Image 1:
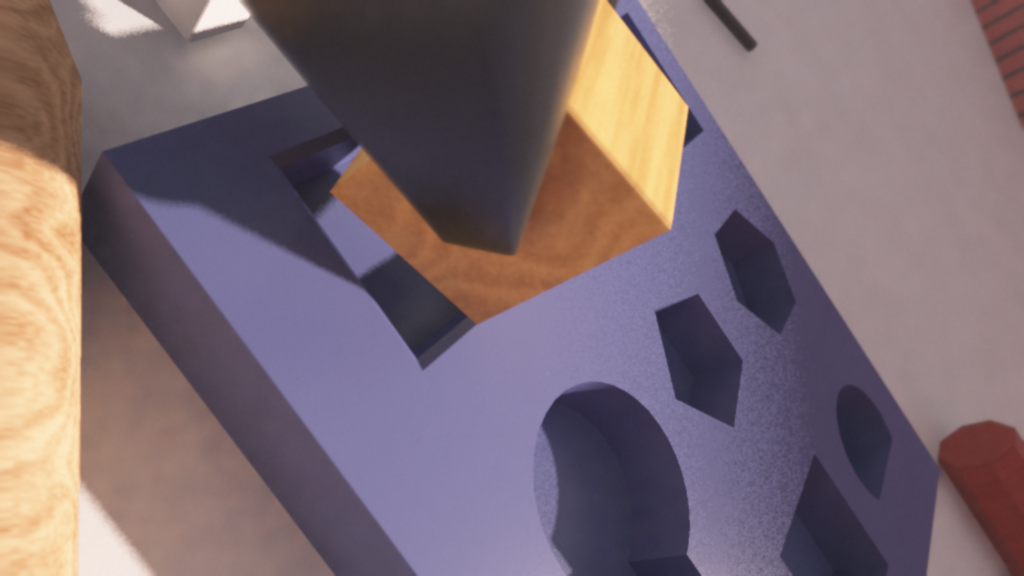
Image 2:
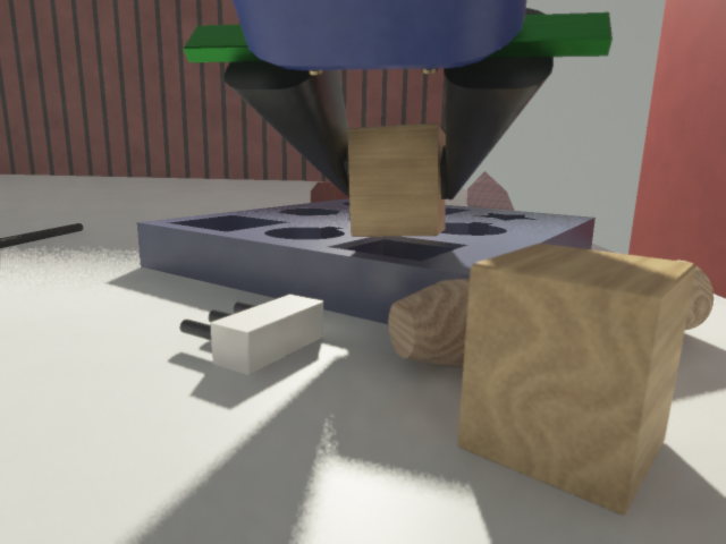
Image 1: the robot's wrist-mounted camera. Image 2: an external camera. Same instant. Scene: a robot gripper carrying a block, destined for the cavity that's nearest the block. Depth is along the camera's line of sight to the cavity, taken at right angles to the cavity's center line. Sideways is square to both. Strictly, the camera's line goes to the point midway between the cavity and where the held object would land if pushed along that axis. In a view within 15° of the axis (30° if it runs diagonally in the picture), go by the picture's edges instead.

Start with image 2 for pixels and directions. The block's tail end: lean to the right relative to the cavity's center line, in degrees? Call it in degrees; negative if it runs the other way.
-3

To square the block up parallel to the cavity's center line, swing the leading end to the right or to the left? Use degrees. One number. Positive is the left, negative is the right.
3

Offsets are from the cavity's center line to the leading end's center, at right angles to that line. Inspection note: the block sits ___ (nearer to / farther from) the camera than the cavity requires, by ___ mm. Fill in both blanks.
Nearer to, 1.1 mm

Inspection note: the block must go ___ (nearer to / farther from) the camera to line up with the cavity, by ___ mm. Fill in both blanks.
Farther from, 1.1 mm

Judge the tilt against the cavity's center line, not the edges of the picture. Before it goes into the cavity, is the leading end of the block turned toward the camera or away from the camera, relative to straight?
toward

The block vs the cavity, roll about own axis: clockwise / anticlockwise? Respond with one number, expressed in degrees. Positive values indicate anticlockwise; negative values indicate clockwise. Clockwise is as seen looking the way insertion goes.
21

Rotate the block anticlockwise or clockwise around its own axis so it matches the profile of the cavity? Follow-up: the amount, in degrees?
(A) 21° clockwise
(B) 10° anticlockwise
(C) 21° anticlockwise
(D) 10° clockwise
A
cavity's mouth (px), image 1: [426, 217]
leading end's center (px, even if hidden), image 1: [437, 202]
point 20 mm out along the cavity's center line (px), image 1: [491, 166]
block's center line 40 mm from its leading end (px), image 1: [608, 86]
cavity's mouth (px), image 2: [399, 245]
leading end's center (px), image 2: [400, 233]
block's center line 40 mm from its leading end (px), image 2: [399, 134]
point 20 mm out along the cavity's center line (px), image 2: [401, 198]
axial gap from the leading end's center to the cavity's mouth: 5.5 mm
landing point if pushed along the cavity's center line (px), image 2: [400, 246]
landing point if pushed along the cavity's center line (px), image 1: [421, 215]

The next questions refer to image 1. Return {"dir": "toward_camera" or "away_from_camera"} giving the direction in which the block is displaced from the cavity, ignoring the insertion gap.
{"dir": "toward_camera"}
